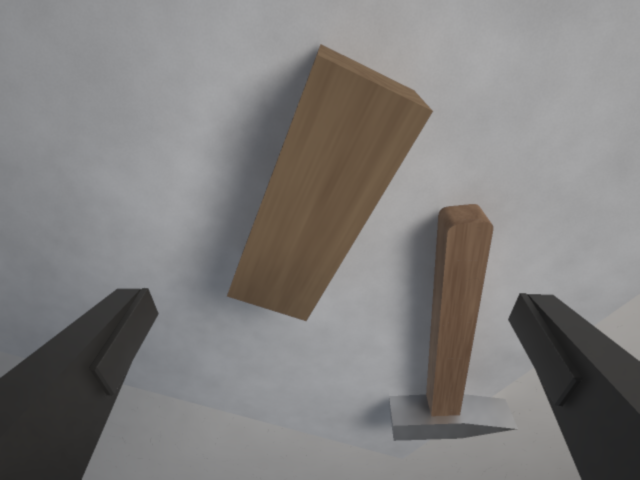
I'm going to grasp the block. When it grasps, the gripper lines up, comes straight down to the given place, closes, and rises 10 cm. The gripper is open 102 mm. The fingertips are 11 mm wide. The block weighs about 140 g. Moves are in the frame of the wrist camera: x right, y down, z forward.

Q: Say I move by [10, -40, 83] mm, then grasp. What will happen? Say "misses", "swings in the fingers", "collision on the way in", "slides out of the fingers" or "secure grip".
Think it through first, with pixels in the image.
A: Open fingertips: [247, 198] and [441, 199]
Their height above the table: 14 mm
Way in: clear.
The fingers overlap it by 23 mm from their tips.
Width at the pads: 53 mm
Once gripped, the pads press on it about 20° from head-on.
Weight: about 140 g
Center of mass: [312, 202], 1 mm horizontally from the middle of where it's gripped
The pads can hold that.
Answer: secure grip

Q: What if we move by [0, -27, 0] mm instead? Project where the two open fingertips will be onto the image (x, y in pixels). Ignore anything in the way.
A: [154, 208] and [512, 211]

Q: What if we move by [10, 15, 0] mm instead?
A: [189, 350] and [549, 358]

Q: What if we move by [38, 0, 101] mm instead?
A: [303, 269] and [480, 272]

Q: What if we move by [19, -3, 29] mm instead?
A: [243, 278] and [520, 281]
